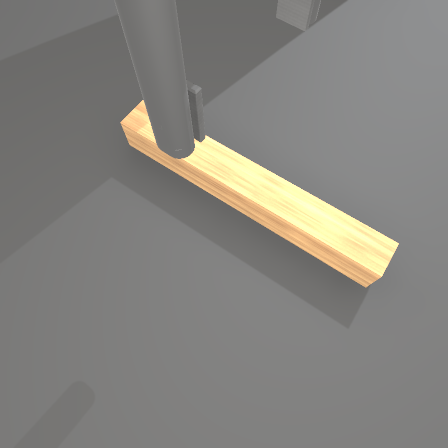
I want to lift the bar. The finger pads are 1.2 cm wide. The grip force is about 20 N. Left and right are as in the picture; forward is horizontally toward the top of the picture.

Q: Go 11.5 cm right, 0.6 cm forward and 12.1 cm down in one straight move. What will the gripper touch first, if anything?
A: The bar
